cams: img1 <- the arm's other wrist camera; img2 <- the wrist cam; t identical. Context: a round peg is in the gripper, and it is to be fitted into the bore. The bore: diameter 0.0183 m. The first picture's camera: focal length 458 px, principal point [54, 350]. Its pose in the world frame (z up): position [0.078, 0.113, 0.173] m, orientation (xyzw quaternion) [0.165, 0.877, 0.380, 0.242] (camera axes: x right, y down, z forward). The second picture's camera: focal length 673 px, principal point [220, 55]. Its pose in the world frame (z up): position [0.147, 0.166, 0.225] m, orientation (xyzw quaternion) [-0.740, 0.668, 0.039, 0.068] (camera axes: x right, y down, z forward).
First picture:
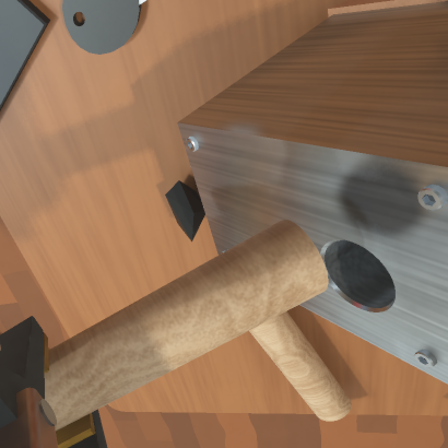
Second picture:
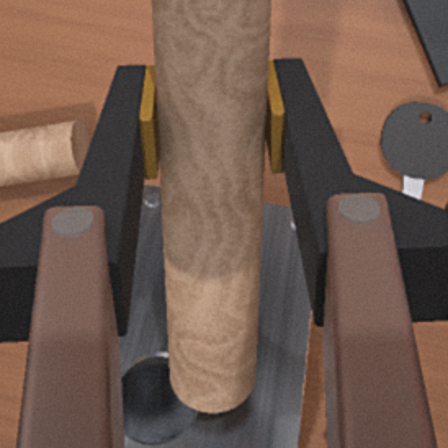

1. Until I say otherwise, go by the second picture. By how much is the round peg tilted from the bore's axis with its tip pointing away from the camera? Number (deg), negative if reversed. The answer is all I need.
-11

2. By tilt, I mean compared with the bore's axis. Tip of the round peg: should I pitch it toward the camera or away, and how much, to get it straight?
Away, 11°

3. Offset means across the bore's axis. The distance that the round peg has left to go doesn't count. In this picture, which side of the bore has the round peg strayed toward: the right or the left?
It has strayed toward the right.

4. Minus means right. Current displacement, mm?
-12.4 mm

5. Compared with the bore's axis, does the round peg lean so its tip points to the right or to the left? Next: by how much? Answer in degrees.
2 degrees left

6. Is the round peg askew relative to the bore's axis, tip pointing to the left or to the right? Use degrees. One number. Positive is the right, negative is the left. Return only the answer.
-2
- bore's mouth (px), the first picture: [355, 276]
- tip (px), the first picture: [301, 256]
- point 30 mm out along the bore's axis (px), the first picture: [246, 352]
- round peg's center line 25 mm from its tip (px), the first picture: [195, 313]
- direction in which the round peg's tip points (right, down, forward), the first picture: [0.86, -0.48, -0.18]
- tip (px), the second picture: [212, 372]
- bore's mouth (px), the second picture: [156, 396]
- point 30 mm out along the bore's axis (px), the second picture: [145, 325]
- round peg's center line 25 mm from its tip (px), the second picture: [212, 286]
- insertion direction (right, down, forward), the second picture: [0.01, 0.77, 0.64]
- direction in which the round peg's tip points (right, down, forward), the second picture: [0.00, 0.88, 0.47]
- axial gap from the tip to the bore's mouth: 10.2 mm
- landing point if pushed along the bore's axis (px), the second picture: [213, 394]
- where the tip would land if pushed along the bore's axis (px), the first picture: [340, 229]
